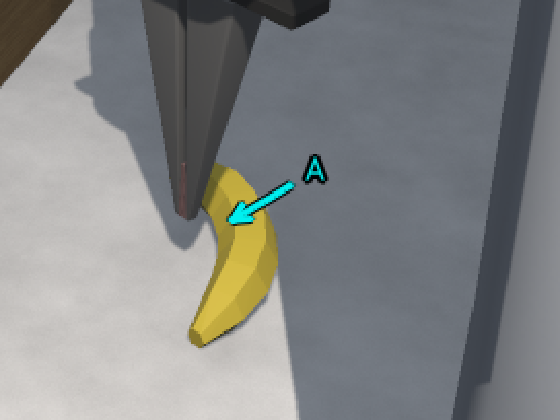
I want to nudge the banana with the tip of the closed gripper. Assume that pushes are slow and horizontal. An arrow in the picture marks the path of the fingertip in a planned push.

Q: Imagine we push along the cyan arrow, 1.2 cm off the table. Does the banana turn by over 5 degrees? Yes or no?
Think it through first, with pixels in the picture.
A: The push goes from (290, 185) to (232, 220).
In the picture, it goes mostly left.
The center of mass is at (232, 237).
The push's line passes above the center of mass.
Pushing left, above the center of mass, turns it counterclockwise.
Answer: Yes
